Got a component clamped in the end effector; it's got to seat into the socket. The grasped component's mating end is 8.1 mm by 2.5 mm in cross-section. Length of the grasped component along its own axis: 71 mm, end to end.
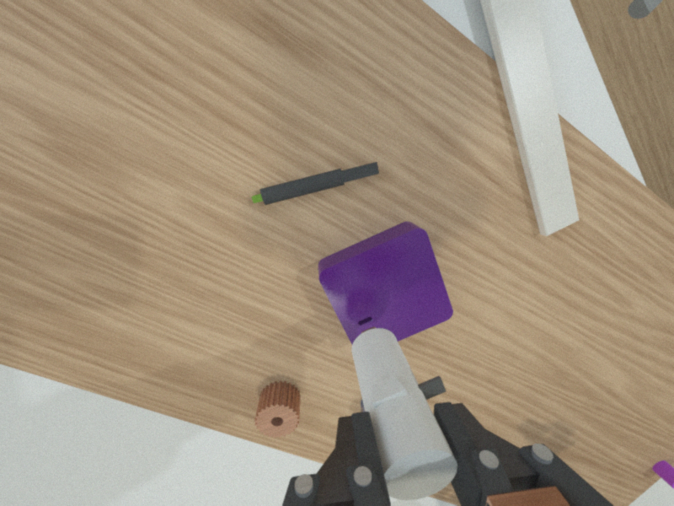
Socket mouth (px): (365, 321)
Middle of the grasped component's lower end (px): (368, 330)
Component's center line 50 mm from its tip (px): (397, 412)
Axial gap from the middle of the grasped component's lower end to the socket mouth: 8.9 mm
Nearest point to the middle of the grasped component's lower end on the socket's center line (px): (368, 330)
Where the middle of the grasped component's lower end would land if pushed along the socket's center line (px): (365, 321)
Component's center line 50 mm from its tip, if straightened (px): (396, 412)
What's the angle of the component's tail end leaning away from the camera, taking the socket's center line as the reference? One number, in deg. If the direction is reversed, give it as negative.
0
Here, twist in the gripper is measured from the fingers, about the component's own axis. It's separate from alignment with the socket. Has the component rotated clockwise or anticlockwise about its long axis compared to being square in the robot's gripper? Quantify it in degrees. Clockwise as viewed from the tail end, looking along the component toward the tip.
Anticlockwise, 21°
